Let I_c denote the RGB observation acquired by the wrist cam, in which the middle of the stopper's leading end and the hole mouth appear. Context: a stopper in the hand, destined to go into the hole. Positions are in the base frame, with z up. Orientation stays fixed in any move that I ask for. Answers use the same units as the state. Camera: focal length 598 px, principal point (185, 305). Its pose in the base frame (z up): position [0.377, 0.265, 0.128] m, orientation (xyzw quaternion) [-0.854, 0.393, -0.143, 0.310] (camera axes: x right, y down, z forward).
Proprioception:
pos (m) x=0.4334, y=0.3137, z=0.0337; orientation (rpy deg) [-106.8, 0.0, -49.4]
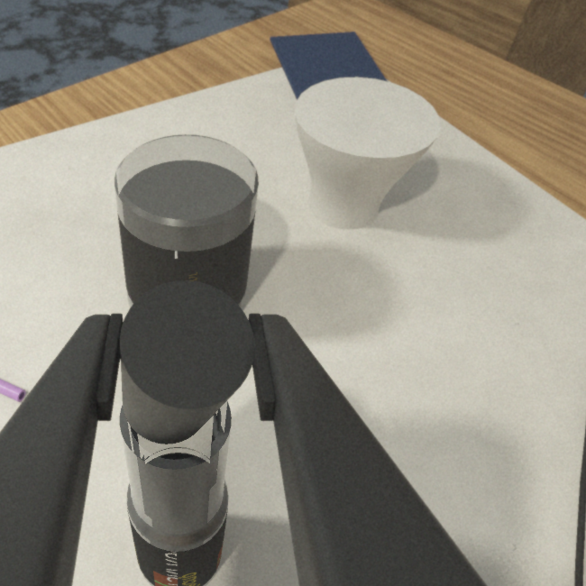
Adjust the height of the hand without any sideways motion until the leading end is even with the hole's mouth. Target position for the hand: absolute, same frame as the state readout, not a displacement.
x=0.4334, y=0.3137, z=0.0267
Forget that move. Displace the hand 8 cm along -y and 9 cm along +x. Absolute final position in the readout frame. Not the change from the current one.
x=0.5234, y=0.2337, z=0.0337
